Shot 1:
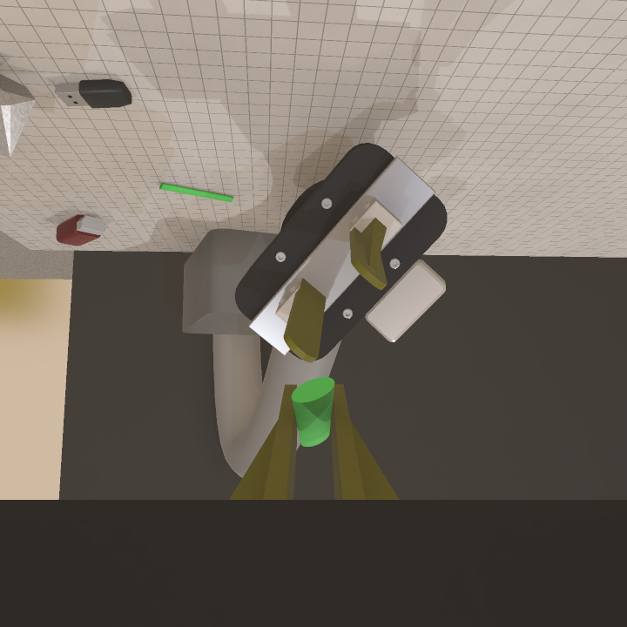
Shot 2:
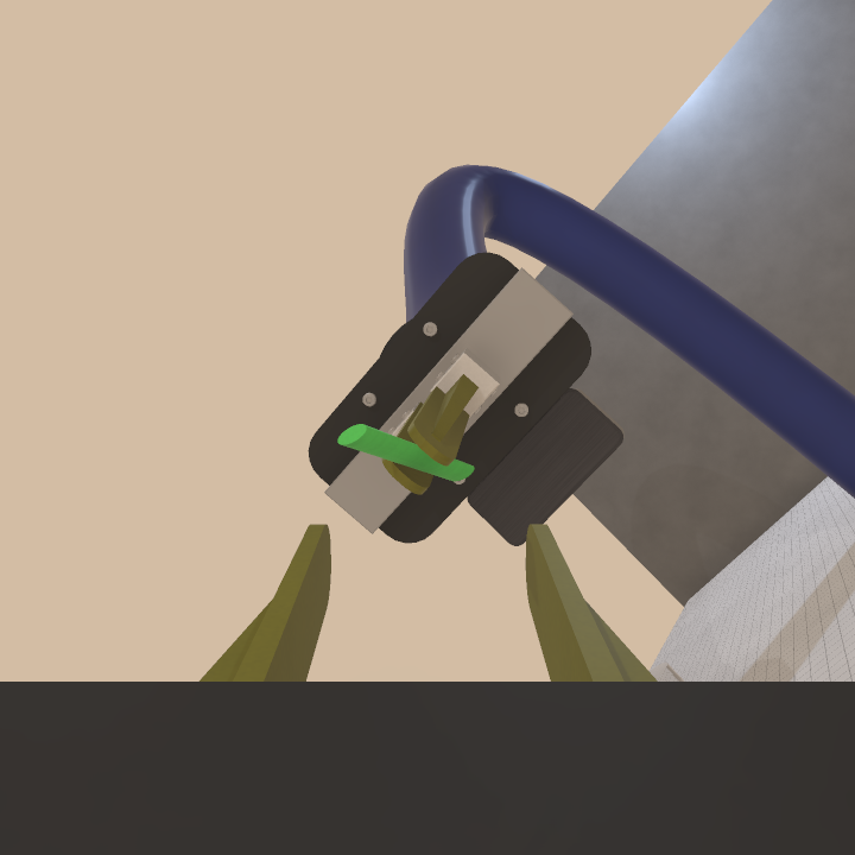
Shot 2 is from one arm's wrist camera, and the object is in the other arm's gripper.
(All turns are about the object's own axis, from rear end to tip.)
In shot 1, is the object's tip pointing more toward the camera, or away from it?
away
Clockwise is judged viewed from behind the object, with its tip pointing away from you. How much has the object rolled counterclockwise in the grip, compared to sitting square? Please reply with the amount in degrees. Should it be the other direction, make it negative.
23
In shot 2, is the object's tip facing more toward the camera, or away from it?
toward
